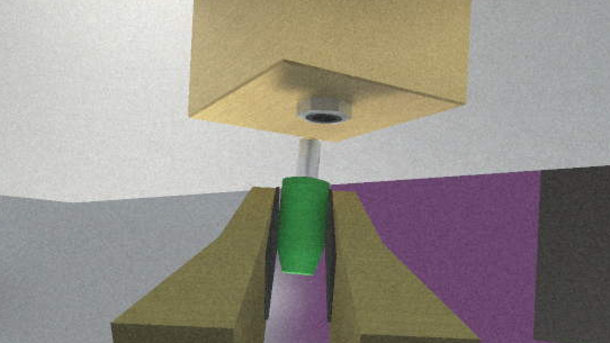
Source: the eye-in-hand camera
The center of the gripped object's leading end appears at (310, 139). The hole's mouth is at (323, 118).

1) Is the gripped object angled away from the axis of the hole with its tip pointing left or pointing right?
Right

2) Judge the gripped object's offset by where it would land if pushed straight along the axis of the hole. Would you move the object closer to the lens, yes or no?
Yes

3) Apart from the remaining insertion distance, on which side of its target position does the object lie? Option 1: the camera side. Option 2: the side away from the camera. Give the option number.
2

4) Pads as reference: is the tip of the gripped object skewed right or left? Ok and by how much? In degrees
Right, 3°

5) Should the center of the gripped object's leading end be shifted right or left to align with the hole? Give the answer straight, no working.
Right

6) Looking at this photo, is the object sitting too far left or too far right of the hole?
It's sitting too far left.

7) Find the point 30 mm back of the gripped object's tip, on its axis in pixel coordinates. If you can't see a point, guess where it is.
(299, 258)

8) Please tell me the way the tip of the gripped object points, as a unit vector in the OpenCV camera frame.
[0.09, -0.99, 0.08]

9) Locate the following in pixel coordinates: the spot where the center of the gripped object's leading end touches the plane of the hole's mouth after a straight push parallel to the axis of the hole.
(311, 129)

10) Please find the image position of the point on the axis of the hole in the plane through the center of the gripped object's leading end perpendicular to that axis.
(323, 128)
